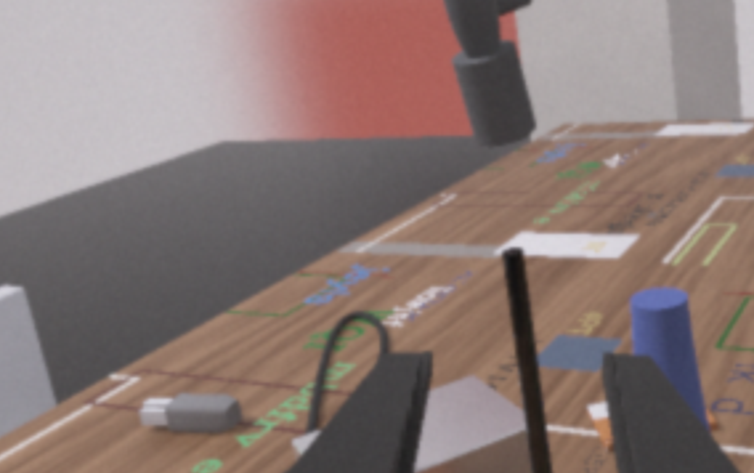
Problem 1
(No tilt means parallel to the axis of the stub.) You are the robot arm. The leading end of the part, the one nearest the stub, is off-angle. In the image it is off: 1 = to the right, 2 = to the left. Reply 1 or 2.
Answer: 1
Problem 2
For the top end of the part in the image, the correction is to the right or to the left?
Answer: right
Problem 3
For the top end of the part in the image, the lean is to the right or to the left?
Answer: left
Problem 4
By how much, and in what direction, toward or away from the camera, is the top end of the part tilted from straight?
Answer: 10° toward the camera
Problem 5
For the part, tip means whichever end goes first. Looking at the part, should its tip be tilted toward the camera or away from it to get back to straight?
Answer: toward
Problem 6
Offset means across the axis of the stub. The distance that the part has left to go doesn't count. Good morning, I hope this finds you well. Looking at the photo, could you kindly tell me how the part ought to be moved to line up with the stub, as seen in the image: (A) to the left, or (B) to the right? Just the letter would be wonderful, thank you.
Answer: A
